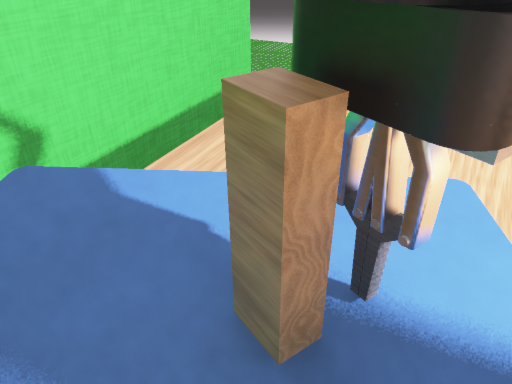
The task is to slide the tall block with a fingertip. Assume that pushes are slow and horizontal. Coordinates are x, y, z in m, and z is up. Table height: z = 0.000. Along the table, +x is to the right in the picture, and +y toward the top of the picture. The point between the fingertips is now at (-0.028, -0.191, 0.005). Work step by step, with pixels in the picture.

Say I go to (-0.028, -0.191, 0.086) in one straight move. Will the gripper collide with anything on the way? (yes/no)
Path of the gripper's tip: (363, 291) to (388, 151)
Height above the table: 0.005 m to 0.086 m
Nothing is in the way.
Answer: no
